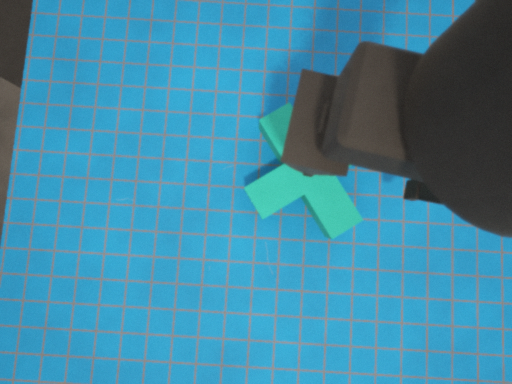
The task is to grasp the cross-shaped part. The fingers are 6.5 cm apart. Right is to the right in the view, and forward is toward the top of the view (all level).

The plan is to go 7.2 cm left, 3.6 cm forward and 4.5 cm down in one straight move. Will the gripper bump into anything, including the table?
Yes.
